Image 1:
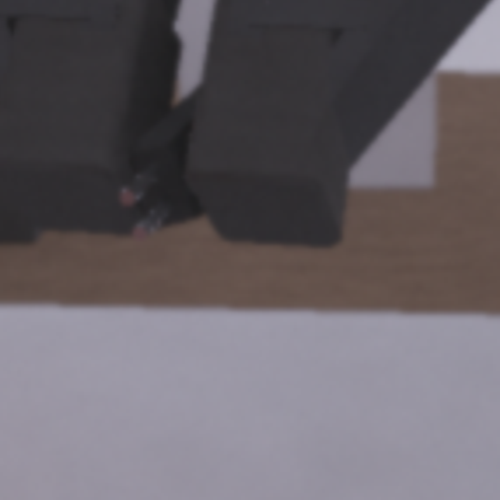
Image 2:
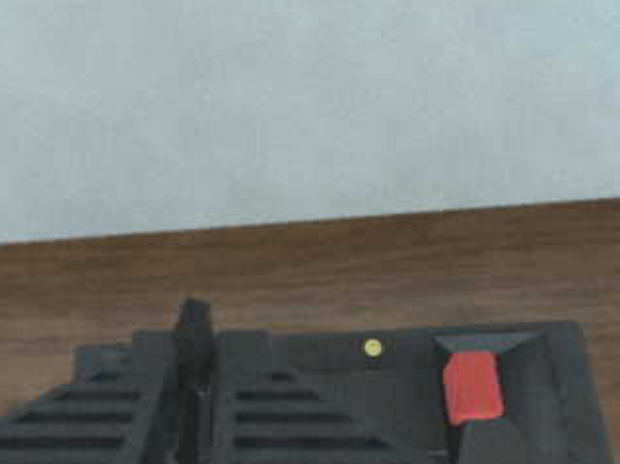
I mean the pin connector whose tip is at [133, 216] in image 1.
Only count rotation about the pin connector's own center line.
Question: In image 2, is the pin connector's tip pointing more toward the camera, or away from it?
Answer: Away
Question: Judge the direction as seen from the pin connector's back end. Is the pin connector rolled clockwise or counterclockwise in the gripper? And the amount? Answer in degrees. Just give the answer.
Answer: Clockwise, 18°
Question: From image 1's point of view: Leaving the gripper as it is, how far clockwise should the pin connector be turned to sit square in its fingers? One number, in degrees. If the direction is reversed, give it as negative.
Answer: 18
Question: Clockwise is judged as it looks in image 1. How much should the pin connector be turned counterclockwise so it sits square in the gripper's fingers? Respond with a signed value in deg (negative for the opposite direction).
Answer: -18
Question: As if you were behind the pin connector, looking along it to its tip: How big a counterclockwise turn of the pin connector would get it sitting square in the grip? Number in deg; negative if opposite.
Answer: 18
